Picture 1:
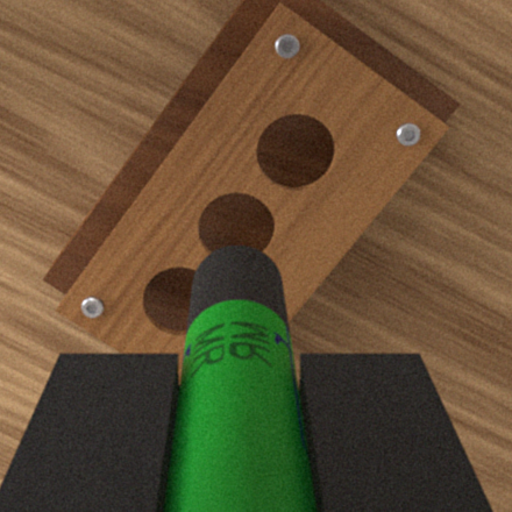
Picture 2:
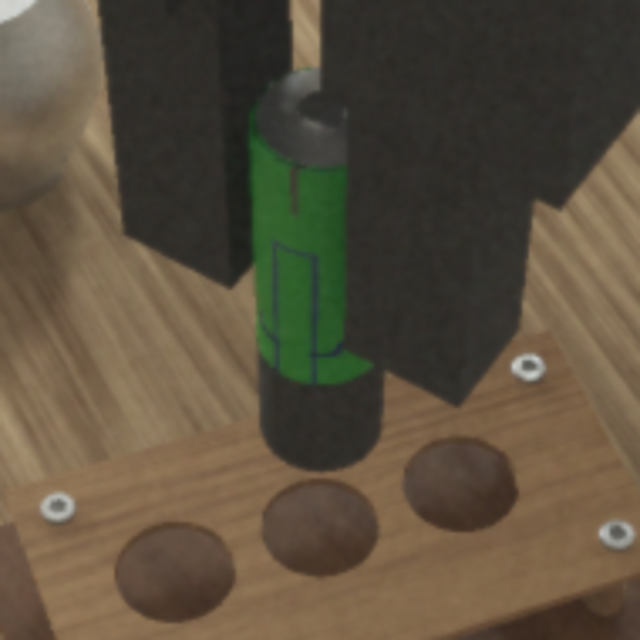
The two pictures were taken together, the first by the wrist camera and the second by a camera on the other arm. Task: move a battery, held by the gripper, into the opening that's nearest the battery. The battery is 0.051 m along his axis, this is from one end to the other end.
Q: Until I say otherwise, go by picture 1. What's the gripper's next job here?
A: It's lined up and straight, so slide it straight in.
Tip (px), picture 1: (237, 285)
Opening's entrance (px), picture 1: (236, 229)
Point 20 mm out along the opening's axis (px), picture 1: (236, 280)
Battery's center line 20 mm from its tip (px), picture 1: (238, 363)
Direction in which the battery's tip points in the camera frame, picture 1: [0.01, -0.21, 0.98]
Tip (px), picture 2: (321, 424)
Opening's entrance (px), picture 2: (320, 526)
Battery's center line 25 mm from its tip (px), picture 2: (321, 284)
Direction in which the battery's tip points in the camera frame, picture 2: [-0.03, 0.53, 0.85]
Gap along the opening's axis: 0.022 m
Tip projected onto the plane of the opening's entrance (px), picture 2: (321, 527)
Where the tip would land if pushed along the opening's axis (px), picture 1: (237, 229)
